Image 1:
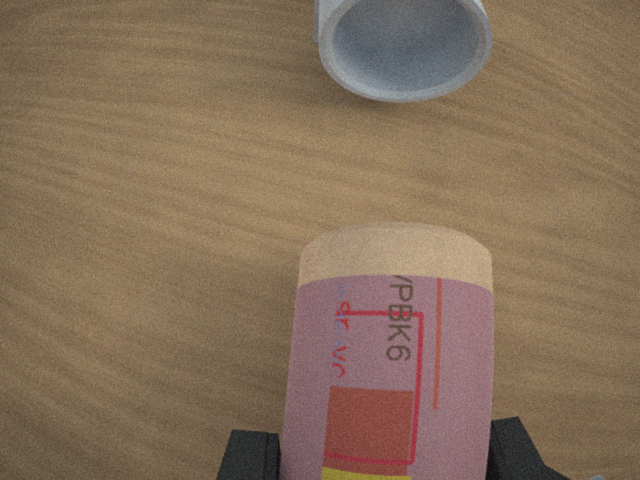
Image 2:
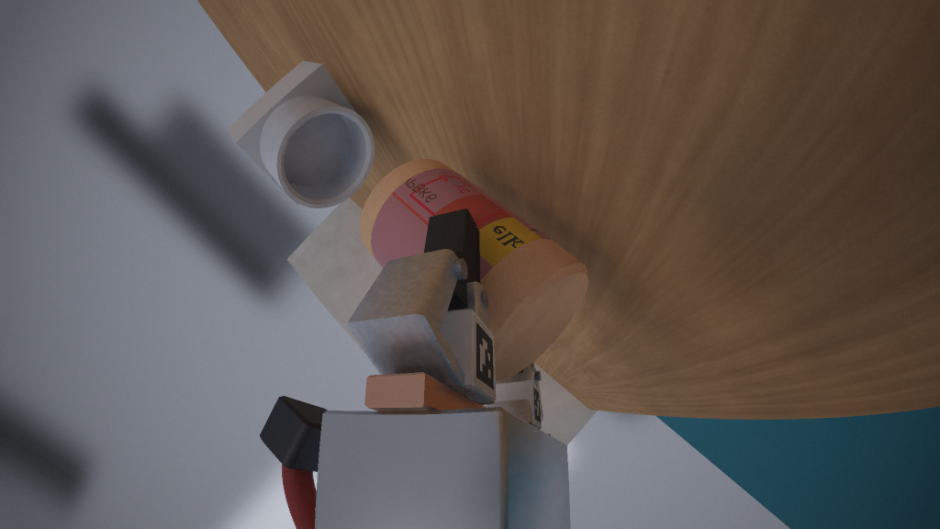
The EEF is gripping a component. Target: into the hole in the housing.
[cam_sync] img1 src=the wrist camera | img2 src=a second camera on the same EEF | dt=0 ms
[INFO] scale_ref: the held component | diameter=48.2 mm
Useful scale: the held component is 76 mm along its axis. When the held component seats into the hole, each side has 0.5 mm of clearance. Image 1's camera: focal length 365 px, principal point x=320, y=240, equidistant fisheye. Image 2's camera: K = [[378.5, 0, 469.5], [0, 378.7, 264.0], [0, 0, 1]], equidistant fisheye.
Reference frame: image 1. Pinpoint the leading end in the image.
x=395, y=256

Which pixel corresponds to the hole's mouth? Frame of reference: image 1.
x=407, y=50

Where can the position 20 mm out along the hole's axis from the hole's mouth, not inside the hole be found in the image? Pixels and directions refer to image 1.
x=414, y=96

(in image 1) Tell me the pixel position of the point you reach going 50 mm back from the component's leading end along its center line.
x=384, y=456

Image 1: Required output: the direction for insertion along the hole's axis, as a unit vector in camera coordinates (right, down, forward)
[0.01, -0.96, 0.28]

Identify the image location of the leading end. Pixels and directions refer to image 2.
x=408, y=209

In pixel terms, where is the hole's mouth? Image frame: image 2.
x=328, y=158

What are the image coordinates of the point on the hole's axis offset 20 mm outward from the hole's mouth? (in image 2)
x=342, y=170

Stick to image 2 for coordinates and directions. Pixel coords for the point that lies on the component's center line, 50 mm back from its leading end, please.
x=488, y=281

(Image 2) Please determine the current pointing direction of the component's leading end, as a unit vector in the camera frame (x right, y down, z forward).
[-0.64, -0.57, 0.52]

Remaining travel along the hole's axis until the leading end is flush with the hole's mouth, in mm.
67 mm

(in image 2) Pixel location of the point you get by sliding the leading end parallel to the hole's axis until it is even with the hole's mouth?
x=342, y=162

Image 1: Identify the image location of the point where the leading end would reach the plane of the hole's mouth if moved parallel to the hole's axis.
x=380, y=58

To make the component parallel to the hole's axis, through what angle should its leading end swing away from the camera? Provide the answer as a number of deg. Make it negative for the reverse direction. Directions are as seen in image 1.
-4.7

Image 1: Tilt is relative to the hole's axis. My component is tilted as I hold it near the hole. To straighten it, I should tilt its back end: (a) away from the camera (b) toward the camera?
a

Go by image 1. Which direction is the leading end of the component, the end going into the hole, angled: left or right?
right

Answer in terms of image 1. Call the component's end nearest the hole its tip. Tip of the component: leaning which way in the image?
Right

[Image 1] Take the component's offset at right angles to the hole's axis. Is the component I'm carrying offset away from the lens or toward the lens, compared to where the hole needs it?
It's offset away from the lens.

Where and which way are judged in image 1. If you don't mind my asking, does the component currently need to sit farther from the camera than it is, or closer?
closer

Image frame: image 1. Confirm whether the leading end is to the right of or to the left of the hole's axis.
left

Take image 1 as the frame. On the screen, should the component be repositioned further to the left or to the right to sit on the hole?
It should be repositioned further to the right.

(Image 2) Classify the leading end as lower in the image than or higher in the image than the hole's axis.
lower

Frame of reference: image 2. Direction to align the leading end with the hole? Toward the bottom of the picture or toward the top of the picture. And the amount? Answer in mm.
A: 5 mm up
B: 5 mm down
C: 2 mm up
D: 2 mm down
A
